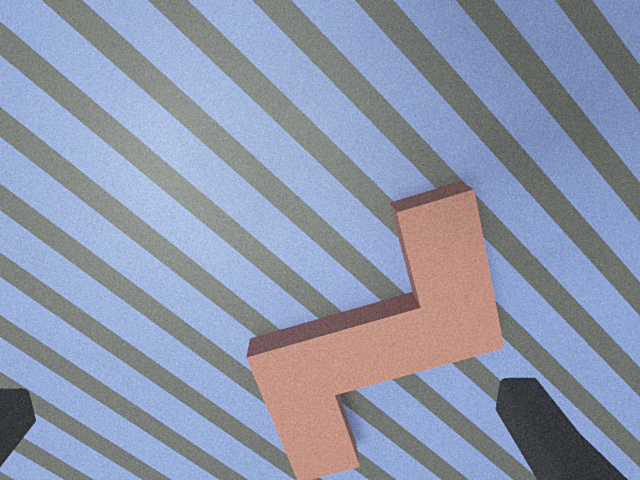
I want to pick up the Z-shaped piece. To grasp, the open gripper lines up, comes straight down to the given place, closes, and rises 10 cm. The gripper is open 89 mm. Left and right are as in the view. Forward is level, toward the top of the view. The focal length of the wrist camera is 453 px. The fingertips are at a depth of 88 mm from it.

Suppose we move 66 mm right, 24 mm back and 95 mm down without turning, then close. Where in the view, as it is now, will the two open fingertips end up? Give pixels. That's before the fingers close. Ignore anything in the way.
(339, 294) and (551, 291)

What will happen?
It's held firmly, and lifts cleanly.

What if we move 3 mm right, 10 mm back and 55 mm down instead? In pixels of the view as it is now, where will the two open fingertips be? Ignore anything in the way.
(149, 313) and (432, 309)

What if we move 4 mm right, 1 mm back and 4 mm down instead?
(65, 396) and (507, 387)

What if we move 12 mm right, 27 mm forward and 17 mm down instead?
(110, 240) and (535, 237)

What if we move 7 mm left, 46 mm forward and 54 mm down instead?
(83, 129) and (411, 129)

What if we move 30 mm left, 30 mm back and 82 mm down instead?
(89, 327) and (323, 323)

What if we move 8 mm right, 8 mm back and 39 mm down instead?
(149, 332) and (466, 327)
